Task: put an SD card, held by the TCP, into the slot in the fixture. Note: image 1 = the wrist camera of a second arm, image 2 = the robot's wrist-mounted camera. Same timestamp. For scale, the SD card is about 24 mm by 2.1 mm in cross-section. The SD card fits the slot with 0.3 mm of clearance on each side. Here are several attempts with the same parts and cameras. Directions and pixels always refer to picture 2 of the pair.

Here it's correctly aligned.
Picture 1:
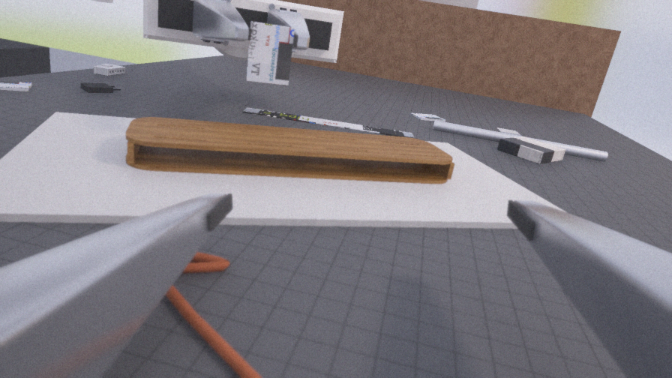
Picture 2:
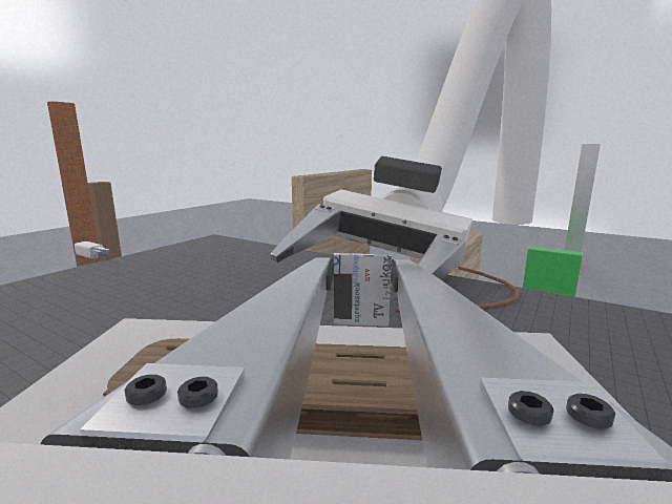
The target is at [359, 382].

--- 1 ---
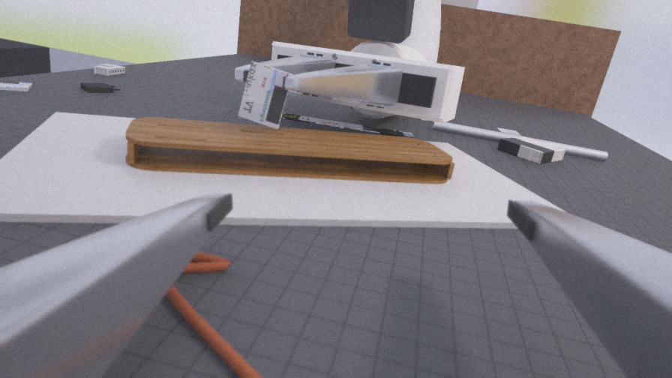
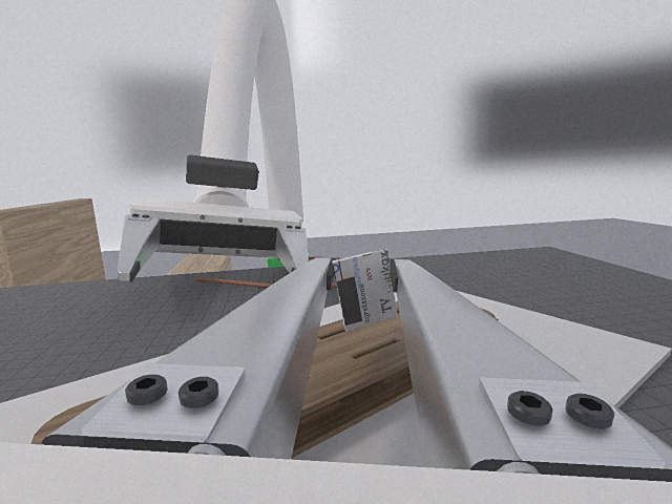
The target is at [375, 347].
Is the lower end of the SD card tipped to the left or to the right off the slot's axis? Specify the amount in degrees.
7.4° right

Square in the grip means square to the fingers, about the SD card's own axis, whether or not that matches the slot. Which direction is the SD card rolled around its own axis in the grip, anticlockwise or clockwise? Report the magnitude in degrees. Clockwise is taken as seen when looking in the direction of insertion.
17.0° anticlockwise

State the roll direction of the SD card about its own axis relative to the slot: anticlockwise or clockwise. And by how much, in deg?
24.3° clockwise

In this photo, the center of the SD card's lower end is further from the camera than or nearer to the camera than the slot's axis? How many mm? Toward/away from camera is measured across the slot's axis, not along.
8.3 mm further

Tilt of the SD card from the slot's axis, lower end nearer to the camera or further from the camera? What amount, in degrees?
4.9° further
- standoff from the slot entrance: 7.6 mm

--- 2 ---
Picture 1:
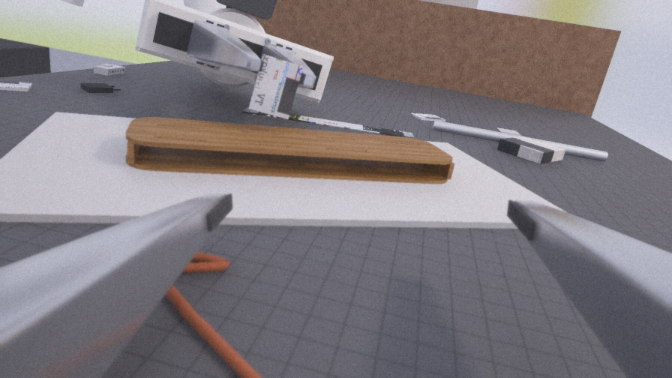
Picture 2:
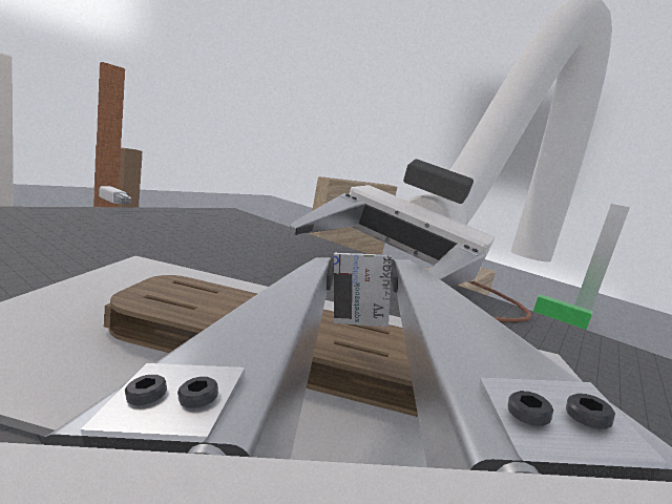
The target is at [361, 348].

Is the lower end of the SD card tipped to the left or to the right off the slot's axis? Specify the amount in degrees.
10.2° right

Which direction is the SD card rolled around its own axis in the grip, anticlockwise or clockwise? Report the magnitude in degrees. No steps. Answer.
3.9° clockwise

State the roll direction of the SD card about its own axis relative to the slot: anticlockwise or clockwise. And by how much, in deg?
0.5° anticlockwise

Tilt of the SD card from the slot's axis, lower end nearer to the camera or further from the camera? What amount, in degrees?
3.2° further
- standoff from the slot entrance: 11.4 mm

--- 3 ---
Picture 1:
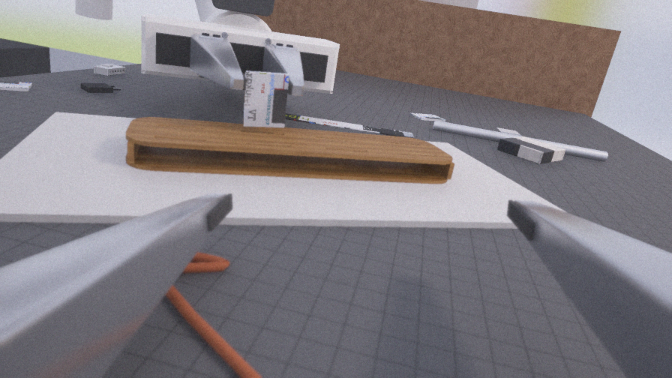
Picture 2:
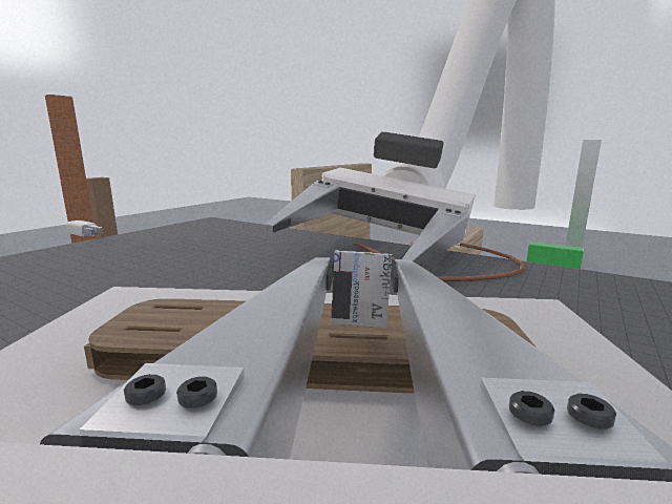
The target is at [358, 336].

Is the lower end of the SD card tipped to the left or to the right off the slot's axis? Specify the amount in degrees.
2.5° left

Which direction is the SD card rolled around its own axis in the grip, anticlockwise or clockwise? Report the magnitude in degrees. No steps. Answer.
0.1° anticlockwise

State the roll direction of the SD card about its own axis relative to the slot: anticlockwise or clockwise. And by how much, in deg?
0.0°

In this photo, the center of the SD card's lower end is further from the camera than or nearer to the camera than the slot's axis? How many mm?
2.0 mm further

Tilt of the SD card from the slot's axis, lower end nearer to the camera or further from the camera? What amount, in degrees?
6.2° nearer
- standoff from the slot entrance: 4.2 mm

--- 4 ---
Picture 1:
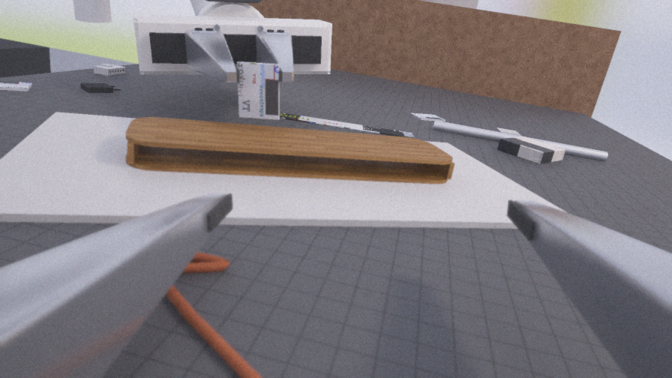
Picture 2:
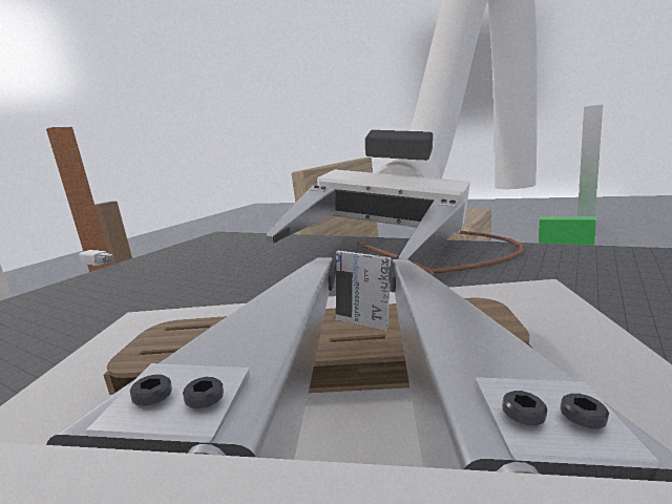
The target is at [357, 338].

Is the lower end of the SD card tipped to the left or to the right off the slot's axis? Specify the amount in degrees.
6.6° left

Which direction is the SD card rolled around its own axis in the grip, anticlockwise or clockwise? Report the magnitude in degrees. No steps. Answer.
22.1° clockwise

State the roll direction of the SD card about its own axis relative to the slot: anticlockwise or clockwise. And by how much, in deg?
22.1° clockwise

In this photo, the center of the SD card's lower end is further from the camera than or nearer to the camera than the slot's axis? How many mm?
2.4 mm nearer

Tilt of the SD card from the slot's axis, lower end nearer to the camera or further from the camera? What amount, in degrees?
0.6° nearer
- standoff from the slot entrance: 8.0 mm
